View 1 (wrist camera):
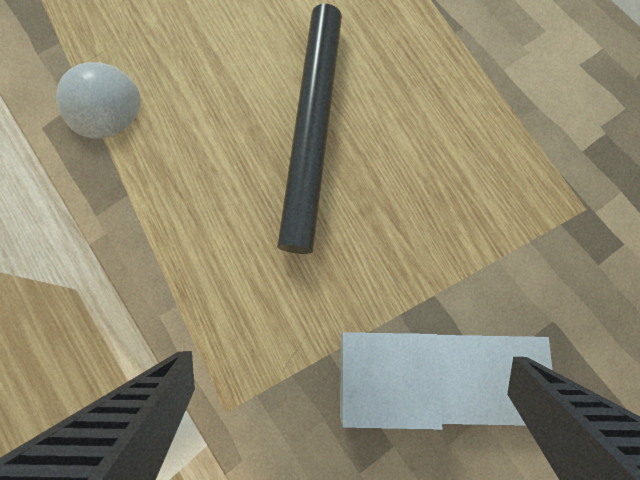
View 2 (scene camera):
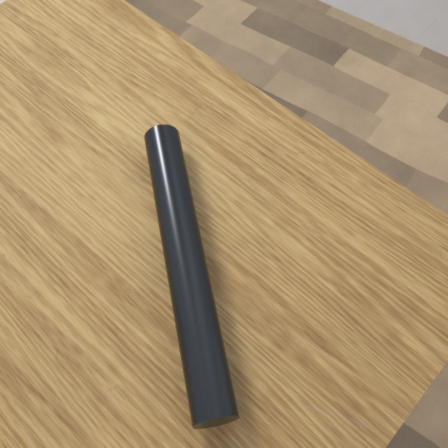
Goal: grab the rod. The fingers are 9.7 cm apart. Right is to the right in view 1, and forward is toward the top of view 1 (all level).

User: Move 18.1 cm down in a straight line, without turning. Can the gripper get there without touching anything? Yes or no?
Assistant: No
